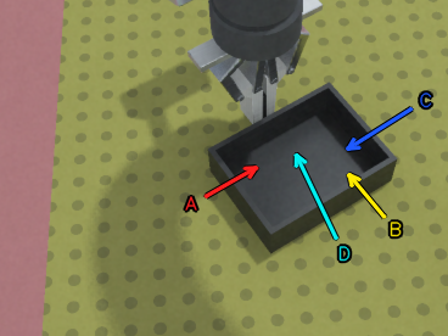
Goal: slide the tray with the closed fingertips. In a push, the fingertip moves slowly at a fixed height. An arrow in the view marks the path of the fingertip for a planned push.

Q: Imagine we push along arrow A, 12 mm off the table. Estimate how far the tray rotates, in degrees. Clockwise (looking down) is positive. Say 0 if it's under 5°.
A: 6
